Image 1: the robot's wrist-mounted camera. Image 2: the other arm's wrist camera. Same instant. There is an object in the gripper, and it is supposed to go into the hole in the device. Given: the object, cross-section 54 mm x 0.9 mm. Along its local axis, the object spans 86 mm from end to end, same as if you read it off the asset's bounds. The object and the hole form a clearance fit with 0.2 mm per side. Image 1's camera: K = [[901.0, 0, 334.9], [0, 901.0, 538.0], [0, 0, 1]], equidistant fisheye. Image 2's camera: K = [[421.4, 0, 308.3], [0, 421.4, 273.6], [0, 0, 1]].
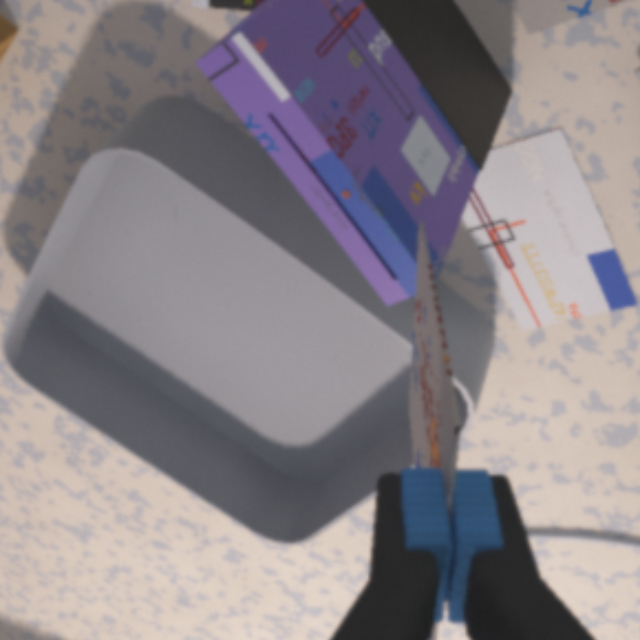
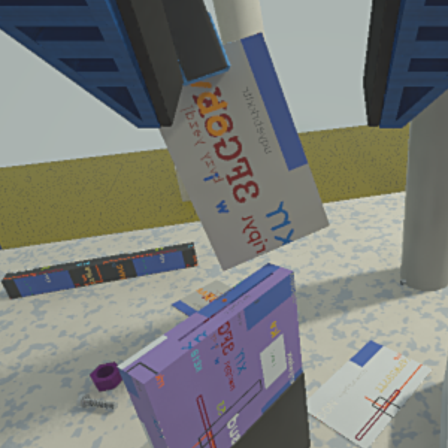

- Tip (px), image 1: (415, 319)
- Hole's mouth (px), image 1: (335, 199)
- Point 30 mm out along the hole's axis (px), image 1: (294, 267)
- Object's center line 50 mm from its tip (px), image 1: (430, 432)
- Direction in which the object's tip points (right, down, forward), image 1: [0.01, -0.67, 0.74]
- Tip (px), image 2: (277, 248)
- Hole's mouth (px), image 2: (230, 303)
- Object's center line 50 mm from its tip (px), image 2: (235, 141)
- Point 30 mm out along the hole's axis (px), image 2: (217, 238)
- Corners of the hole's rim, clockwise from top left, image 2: (179, 338), (270, 273), (272, 274), (181, 339)
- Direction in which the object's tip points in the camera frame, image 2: [0.34, 0.89, 0.31]
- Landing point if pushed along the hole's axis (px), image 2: (279, 263)
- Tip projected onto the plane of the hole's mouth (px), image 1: (423, 300)

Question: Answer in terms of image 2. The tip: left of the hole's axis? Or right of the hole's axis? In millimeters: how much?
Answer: Right, 23.7 mm

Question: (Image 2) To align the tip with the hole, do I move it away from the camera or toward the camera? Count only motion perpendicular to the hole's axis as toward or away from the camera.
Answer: Toward

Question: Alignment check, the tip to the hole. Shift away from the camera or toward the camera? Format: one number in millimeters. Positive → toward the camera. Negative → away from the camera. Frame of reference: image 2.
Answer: 26.8

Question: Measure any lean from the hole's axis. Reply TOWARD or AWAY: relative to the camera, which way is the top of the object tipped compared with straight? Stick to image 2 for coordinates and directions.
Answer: AWAY

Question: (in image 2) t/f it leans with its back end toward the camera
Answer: false

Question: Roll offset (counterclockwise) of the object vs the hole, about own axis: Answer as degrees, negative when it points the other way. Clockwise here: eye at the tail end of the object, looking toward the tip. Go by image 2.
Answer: -35

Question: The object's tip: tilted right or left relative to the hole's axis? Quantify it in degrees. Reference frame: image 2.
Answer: Right, 14°

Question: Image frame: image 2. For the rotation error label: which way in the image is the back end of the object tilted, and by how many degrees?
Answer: Left, 14°
